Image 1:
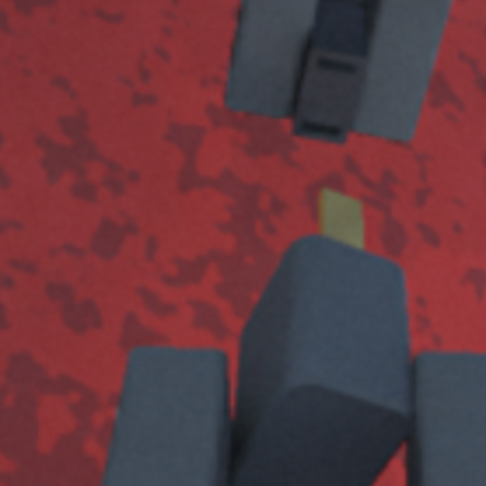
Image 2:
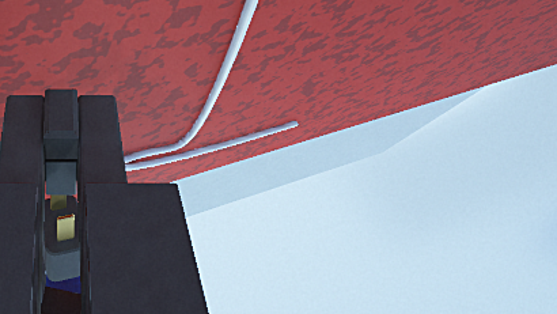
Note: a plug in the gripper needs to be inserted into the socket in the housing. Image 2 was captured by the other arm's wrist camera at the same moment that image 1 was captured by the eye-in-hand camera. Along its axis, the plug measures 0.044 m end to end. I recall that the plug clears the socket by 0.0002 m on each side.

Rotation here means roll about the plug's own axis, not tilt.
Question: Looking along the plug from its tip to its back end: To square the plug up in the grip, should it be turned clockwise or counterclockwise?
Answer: clockwise
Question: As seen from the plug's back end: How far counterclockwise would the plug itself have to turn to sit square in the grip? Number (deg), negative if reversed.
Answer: +24
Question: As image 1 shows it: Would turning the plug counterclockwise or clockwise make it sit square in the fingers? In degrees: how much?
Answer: 24 deg counterclockwise
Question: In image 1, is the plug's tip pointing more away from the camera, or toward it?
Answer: away
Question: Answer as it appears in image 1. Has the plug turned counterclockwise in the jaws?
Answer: no
